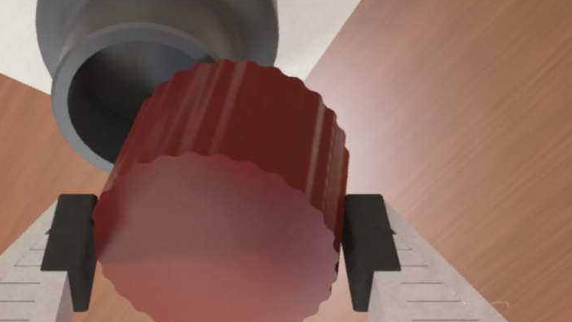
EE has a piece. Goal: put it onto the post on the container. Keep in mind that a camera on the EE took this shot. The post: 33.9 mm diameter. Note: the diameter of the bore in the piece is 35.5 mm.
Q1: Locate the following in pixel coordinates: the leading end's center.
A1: [239, 156]
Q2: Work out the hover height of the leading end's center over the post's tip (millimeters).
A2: 4.2 mm
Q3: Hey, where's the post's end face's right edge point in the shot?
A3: [235, 119]
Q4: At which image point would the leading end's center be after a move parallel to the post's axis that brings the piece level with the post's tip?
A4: [239, 142]
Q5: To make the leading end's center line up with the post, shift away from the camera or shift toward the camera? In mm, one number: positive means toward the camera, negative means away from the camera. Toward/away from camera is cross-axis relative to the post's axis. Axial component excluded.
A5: +5.0
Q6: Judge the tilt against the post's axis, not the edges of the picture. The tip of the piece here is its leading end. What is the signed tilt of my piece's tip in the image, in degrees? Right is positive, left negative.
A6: 8.8°
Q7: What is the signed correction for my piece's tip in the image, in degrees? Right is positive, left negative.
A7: -8.8°
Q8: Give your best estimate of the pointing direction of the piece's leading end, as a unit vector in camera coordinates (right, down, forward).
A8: [0.18, -0.64, 0.75]
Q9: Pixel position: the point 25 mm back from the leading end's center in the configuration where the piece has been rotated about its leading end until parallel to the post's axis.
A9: [238, 252]
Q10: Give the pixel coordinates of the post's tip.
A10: [145, 110]
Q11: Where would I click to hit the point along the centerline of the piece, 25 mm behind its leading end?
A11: [214, 248]
